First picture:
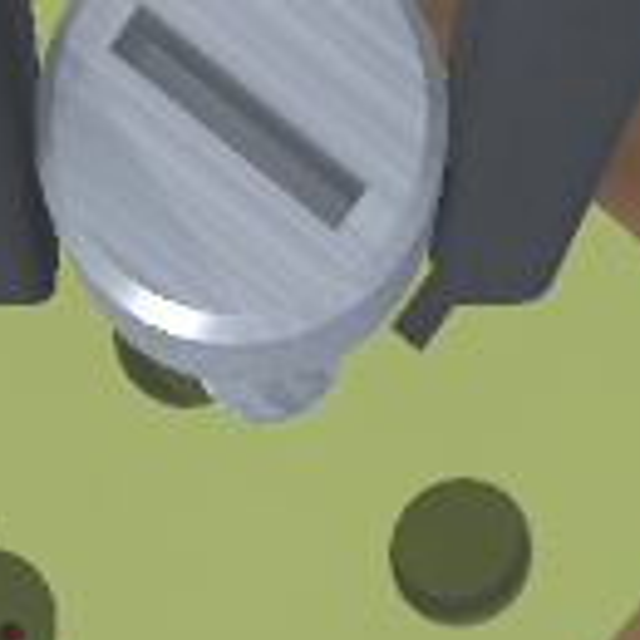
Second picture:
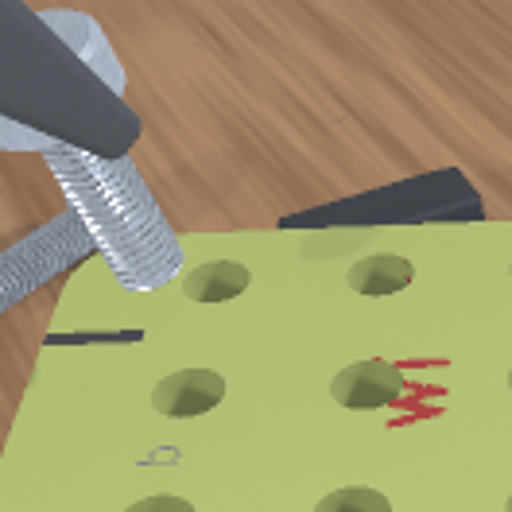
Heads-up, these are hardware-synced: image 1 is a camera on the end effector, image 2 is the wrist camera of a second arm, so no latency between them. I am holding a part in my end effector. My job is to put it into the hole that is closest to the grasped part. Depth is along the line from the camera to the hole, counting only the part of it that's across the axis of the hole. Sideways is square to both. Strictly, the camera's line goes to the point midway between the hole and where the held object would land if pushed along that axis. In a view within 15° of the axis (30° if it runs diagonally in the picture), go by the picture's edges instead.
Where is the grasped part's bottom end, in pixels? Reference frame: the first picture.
(267, 347)
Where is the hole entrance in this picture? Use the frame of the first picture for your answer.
(185, 329)
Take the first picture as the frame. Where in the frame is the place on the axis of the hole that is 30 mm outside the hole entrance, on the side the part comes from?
(113, 310)
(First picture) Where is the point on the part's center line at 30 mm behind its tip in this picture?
(241, 135)
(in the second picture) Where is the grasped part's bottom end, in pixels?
(152, 268)
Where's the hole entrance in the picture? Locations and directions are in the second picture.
(188, 392)
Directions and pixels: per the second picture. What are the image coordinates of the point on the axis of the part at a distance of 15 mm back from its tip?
(96, 172)
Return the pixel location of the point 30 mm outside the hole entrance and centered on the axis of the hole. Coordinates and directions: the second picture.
(138, 181)
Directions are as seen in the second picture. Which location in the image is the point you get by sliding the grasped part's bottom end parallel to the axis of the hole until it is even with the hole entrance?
(174, 362)
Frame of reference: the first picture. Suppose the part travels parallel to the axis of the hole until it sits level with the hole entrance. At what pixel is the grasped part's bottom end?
(284, 352)
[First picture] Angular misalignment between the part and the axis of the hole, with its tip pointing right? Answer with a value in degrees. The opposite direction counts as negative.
-2
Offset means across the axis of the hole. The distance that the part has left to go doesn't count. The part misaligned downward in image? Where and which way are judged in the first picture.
Yes
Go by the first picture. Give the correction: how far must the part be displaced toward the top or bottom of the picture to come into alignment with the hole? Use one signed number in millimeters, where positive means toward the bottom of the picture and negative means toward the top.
-1 mm
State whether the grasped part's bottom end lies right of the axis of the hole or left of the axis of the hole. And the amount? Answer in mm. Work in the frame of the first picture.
right, 6 mm
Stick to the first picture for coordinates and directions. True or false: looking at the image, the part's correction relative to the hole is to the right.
False
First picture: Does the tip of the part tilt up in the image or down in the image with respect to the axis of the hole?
down
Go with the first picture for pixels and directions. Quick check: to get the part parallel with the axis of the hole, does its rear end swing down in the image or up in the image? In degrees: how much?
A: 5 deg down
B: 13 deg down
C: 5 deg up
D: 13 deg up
B
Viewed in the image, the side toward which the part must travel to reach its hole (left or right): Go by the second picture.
Right
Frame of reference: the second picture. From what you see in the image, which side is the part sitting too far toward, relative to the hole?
The left
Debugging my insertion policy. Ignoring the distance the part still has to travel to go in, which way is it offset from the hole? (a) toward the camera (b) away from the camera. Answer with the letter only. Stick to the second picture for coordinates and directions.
b
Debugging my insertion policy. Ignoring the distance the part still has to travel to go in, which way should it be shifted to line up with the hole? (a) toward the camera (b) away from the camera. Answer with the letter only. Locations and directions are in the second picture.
a
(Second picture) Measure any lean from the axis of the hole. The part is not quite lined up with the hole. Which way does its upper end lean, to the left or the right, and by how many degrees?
To the left, 13°
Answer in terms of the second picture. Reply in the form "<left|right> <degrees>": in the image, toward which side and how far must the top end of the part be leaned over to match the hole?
right 13
